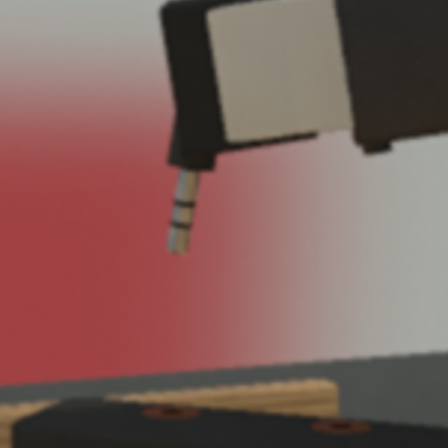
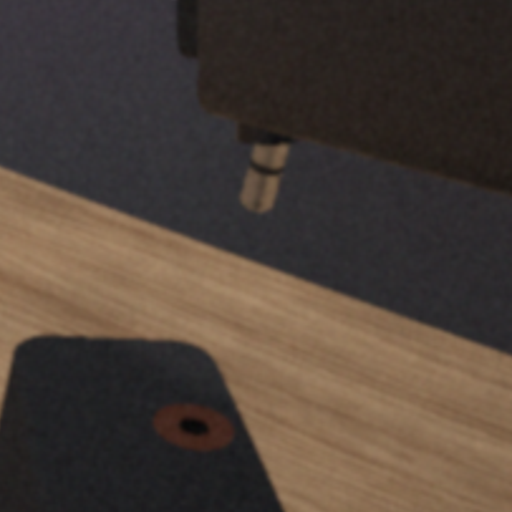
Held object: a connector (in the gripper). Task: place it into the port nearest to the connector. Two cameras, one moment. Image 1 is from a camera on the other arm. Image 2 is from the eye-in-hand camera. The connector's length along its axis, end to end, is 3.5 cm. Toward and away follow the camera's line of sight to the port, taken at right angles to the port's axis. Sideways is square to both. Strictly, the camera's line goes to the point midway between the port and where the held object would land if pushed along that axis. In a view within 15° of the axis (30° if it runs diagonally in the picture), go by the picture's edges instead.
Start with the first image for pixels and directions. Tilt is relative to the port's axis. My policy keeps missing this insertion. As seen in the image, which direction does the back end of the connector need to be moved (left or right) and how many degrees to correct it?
Left, 8 degrees
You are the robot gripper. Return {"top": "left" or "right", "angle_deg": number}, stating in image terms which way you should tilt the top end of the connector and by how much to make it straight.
{"top": "left", "angle_deg": 8}
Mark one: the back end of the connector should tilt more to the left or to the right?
left
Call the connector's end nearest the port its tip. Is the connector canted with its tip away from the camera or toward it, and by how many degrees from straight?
Tip away from the camera, 2°
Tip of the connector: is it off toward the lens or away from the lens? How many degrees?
Away from the lens, 2°
